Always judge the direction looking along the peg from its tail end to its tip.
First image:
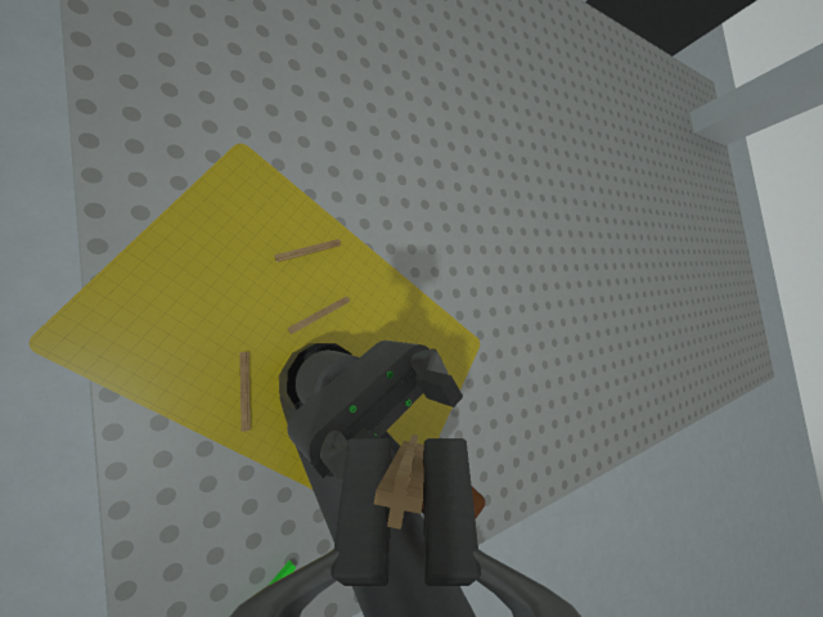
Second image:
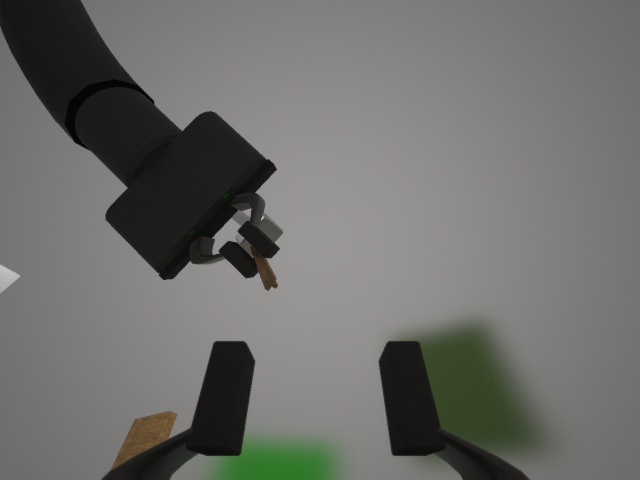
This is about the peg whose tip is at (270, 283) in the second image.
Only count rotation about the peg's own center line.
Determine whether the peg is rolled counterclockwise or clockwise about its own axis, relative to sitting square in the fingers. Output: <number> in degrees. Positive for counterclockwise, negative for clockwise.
-10.0
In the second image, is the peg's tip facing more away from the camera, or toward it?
toward
